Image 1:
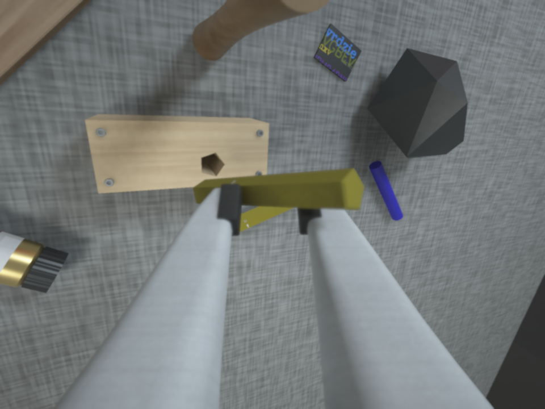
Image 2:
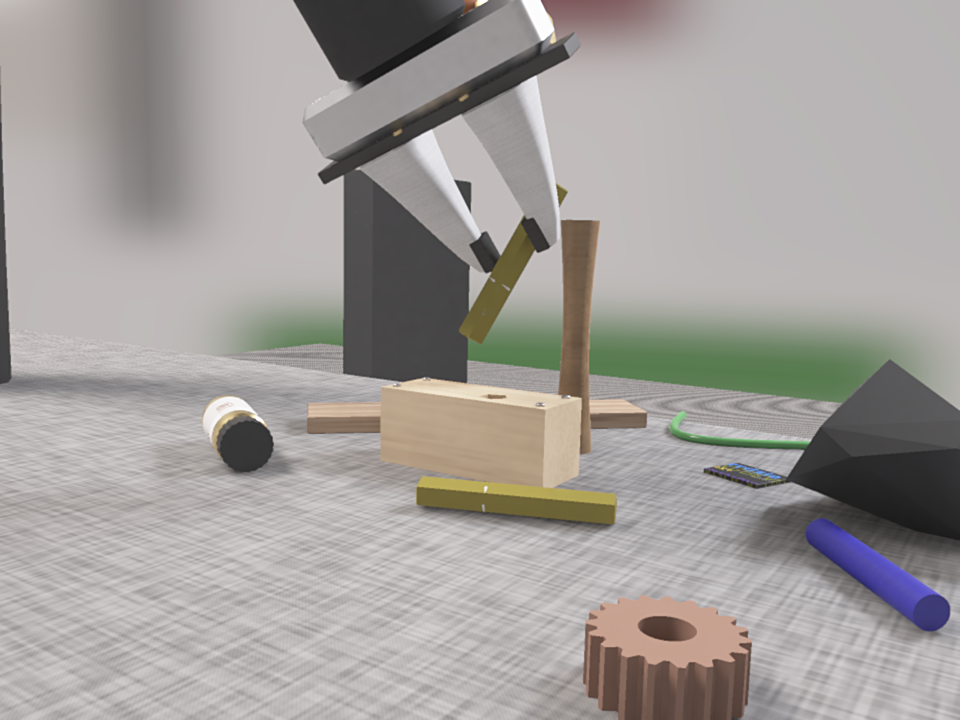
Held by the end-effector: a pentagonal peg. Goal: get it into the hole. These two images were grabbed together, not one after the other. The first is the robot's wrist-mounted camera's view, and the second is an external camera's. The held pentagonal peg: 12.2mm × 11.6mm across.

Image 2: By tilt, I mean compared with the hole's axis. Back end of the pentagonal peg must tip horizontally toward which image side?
Left

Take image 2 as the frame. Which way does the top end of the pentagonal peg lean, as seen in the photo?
Right

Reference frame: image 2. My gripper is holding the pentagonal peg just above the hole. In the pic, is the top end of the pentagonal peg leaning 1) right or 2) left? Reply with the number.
1

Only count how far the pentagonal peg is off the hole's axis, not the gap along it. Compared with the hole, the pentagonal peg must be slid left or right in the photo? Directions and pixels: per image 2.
Right

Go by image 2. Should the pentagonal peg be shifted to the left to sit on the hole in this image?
No

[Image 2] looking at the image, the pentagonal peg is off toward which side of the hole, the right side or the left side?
the left side

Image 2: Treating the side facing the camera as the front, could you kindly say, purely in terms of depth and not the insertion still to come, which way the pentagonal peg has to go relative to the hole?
Toward the back

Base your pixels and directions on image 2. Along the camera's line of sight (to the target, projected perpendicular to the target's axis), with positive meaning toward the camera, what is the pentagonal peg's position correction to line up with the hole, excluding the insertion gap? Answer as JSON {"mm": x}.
{"mm": -1.0}
